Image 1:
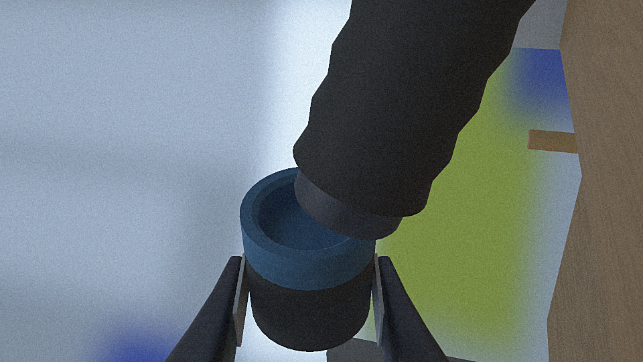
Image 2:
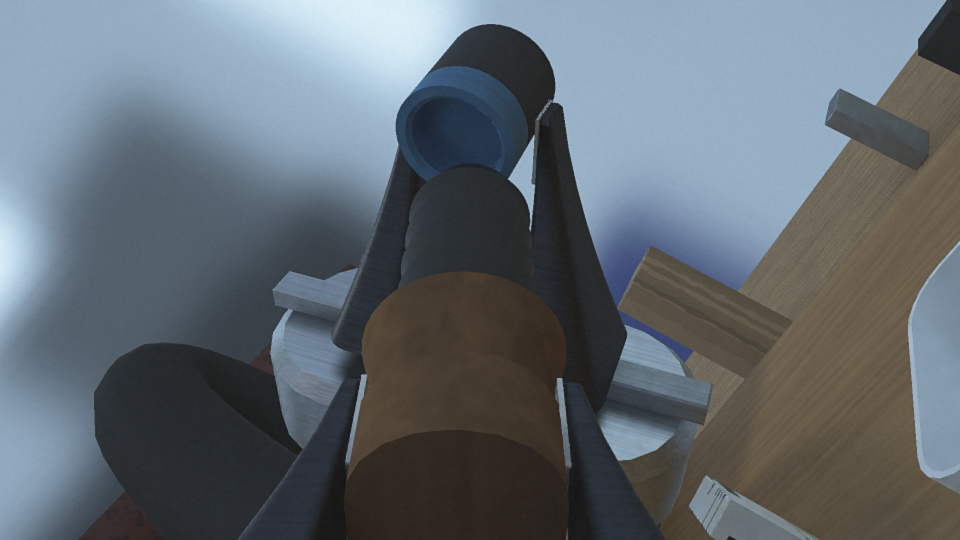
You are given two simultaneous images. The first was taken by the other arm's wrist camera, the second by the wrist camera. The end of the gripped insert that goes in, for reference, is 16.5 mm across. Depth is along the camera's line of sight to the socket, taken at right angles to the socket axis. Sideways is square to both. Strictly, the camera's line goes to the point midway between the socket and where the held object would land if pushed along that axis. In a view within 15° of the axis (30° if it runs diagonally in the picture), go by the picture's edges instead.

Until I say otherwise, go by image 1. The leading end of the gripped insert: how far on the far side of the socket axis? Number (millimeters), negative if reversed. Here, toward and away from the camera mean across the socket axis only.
-6.7
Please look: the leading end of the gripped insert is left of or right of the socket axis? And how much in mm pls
right, 5.7 mm
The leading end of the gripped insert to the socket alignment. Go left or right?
left
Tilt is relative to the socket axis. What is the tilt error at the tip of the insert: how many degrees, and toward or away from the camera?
9° toward the camera
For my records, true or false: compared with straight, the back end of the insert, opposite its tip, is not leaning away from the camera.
False
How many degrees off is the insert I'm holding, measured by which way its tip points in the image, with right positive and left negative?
-20°
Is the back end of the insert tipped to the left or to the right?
right
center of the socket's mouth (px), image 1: [309, 208]
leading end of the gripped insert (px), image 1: [345, 205]
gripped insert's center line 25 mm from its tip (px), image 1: [417, 48]
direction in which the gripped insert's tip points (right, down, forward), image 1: [-0.34, 0.81, 0.48]
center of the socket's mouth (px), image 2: [454, 143]
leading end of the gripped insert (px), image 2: [470, 203]
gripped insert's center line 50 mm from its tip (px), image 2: [462, 405]
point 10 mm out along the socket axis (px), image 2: [431, 175]
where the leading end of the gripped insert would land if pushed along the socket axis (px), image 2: [484, 181]
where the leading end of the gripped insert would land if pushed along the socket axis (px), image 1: [344, 238]
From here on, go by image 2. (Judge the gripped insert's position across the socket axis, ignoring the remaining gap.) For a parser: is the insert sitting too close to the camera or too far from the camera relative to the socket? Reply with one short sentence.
It is too far from the camera.
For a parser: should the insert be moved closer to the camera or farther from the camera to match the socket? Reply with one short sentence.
It should be moved closer to the camera.
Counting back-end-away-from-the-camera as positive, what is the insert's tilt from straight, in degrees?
-17 degrees
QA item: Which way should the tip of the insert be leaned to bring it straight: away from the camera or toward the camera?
The tip should be leaned 17° toward the camera.
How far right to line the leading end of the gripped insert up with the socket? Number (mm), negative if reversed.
-8.1
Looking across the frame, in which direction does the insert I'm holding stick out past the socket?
To the right.
